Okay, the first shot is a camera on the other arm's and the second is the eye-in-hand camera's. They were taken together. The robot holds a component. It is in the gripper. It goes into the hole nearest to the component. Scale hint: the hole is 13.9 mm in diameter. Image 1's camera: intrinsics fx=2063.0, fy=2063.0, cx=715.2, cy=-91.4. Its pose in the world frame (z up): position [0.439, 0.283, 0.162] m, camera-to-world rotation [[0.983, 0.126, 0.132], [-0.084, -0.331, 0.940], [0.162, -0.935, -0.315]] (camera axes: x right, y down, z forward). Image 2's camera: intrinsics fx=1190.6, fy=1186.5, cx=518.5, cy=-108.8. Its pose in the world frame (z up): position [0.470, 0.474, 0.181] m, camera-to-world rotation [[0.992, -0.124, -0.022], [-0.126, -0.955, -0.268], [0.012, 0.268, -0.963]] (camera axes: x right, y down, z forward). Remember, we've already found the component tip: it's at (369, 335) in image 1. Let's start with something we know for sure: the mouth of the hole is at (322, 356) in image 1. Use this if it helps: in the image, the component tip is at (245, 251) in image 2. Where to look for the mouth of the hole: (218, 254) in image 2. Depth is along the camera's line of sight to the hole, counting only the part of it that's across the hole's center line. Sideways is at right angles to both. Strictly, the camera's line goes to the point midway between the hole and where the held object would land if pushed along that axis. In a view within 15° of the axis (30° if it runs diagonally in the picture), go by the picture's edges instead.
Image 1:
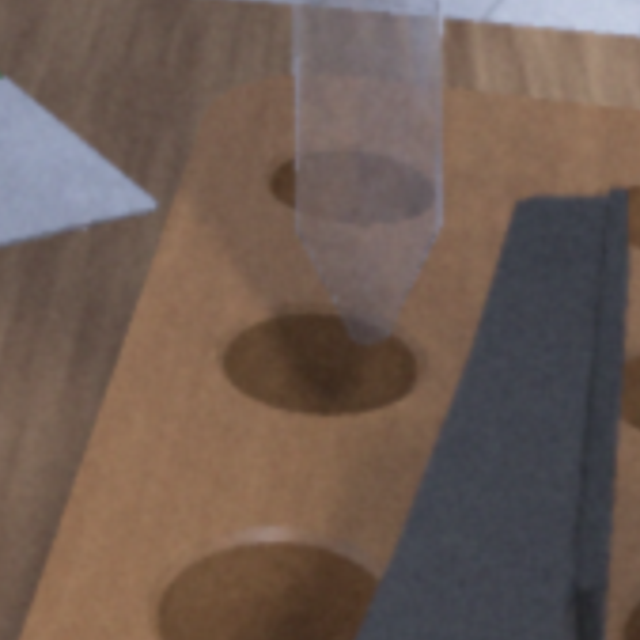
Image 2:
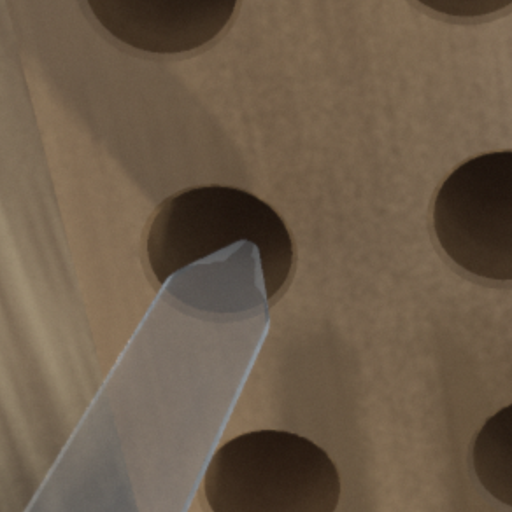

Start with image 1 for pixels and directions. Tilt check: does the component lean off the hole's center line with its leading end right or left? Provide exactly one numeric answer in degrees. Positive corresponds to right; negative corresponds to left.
6.4
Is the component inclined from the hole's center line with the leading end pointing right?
yes
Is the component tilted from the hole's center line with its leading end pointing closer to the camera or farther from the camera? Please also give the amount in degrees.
farther, 1.4°
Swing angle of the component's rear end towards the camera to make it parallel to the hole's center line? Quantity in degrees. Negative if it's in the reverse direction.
-1.4
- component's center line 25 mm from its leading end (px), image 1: (368, 18)
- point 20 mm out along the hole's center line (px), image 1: (352, 104)
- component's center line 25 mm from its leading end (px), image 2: (140, 450)
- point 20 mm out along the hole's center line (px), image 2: (160, 395)
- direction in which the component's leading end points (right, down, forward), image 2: [0.09, -0.31, 0.95]
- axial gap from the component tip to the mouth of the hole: 2 mm
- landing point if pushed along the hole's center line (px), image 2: (249, 242)
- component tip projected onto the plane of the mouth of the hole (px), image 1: (367, 353)
